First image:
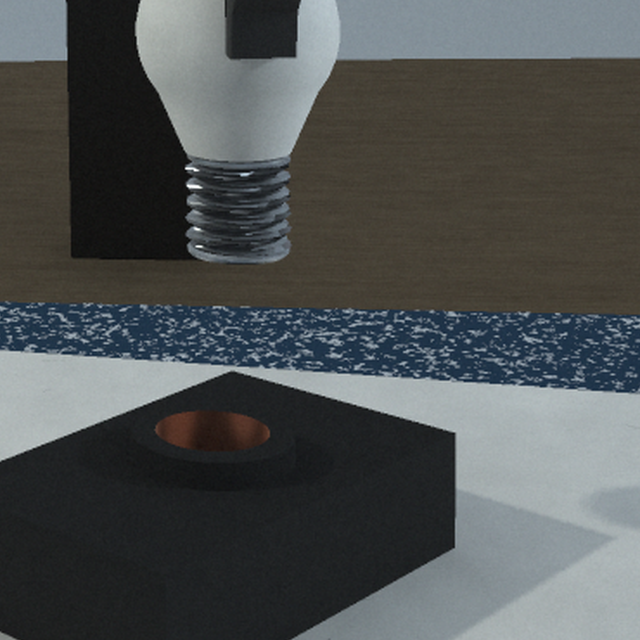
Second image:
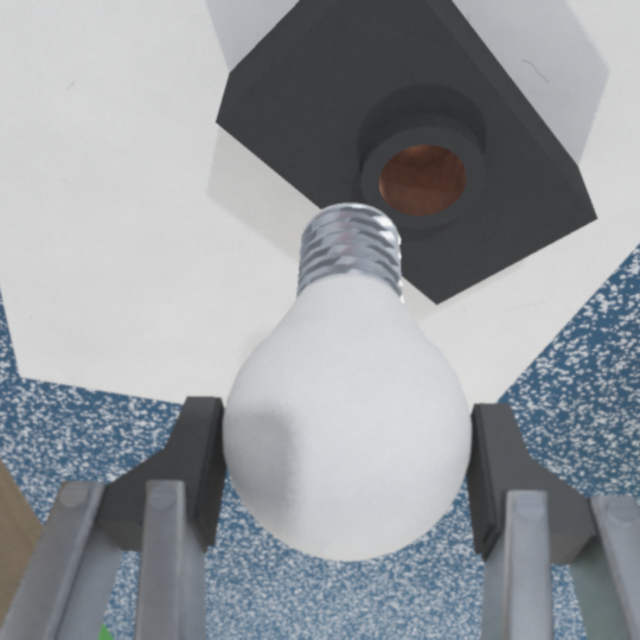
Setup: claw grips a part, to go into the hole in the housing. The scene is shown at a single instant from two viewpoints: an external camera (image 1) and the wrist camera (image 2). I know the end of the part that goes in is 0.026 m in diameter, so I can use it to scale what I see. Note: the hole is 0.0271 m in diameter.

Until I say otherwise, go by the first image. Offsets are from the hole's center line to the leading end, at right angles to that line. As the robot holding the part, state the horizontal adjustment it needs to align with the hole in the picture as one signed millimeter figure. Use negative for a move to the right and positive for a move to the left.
+6.6 mm
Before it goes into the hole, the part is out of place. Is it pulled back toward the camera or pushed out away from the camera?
Pushed out
